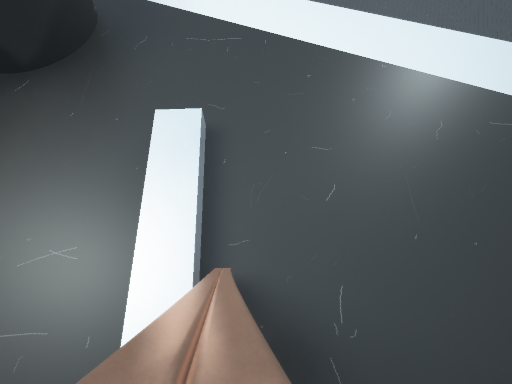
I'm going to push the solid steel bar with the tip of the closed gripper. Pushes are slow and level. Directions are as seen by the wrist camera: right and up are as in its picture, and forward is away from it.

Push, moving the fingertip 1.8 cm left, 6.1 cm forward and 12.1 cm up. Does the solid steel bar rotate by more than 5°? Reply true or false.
false
